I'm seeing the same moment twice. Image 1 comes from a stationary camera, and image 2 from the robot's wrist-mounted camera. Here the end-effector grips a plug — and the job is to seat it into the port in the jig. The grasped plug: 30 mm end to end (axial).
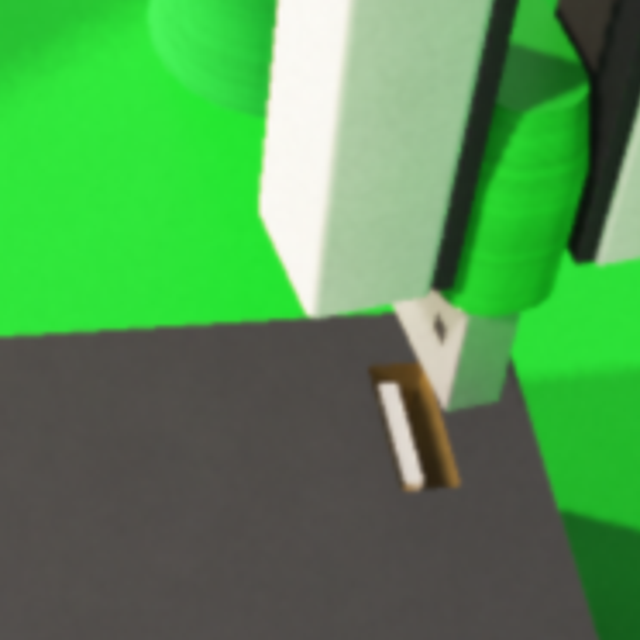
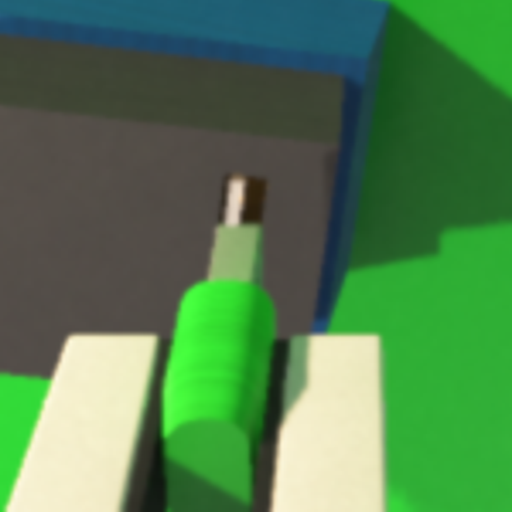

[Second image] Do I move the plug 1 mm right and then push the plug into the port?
No. That move goes the wrong way. Roll the plug 8° clockwise, as seen from its tail end. Move the plug 1 mm left. Then push it straight in.
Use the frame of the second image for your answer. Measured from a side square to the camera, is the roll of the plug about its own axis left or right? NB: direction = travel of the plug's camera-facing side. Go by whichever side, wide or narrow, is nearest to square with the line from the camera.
left
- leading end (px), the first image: (443, 348)
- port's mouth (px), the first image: (413, 425)
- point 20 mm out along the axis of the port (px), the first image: (460, 252)
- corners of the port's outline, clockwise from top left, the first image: (367, 365), (425, 361), (461, 486), (400, 491)
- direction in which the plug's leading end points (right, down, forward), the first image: [-0.15, 0.59, 0.80]
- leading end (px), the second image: (241, 272)
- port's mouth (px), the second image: (240, 223)
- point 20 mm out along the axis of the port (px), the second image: (222, 345)
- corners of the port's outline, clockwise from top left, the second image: (224, 173), (268, 178), (255, 271), (212, 266)
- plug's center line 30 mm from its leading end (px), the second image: (209, 476)
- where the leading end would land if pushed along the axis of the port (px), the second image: (248, 221)
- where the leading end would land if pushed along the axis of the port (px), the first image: (423, 421)
